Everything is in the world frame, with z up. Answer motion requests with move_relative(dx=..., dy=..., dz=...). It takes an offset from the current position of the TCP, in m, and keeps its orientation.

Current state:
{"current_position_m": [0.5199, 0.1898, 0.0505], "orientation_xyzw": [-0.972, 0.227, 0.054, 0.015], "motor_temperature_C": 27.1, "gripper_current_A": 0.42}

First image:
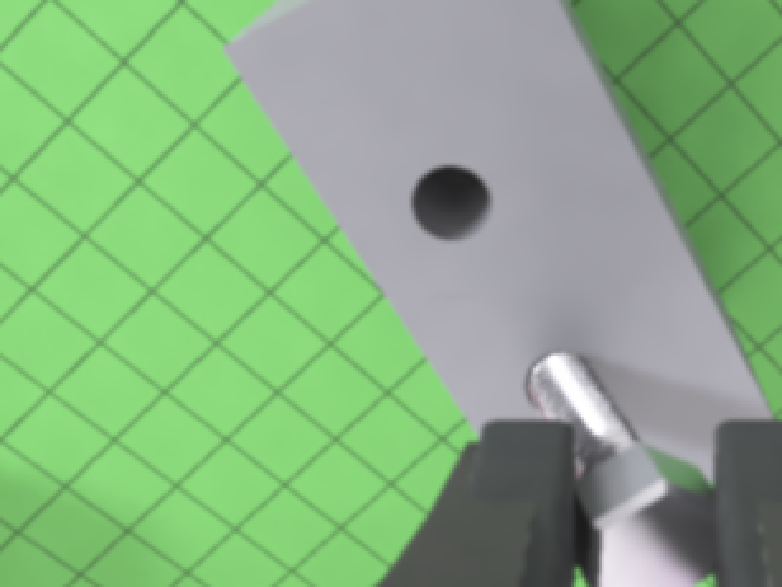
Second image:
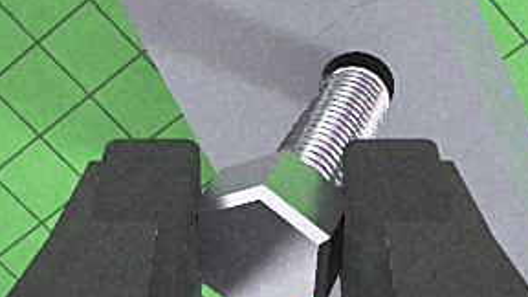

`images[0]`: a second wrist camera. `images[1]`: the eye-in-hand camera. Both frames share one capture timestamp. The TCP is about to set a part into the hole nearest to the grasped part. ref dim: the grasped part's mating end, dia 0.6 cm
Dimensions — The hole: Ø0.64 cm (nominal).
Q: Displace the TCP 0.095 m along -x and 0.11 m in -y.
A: move_relative(dx=-0.0950, dy=-0.1100, dz=0.0000)
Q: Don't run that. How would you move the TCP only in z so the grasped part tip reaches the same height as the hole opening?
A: move_relative(dx=0.0000, dy=0.0000, dz=-0.0007)
